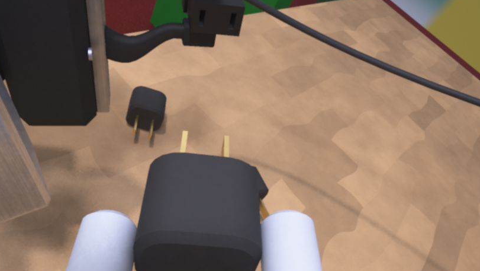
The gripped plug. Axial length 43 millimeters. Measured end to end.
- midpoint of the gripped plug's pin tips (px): (205, 139)
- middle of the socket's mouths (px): (217, 19)
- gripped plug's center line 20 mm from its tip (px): (201, 191)
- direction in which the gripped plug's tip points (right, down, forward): [0.00, -0.73, 0.68]
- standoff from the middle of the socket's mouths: 59.4 mm
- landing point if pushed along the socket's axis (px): (190, 38)
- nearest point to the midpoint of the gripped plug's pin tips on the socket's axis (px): (242, 118)

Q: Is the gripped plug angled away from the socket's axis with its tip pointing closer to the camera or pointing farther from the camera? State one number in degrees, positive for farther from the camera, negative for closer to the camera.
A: +3

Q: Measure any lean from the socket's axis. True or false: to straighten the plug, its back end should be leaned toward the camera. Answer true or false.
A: false

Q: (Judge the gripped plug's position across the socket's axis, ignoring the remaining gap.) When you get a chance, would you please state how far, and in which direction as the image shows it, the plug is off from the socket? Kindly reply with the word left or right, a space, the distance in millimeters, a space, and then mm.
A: left 12.6 mm

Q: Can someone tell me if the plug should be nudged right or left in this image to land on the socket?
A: It should be nudged right.

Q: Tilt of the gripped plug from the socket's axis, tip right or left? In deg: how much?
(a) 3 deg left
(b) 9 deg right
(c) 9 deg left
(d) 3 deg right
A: b

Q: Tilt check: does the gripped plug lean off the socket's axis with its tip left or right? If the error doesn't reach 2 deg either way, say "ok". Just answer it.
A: right

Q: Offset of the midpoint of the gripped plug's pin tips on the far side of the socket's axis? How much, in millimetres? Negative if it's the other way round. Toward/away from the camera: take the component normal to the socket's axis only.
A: +5.8

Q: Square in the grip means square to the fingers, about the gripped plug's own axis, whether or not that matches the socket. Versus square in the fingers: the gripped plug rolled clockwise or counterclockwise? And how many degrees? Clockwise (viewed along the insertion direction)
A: 9 deg clockwise
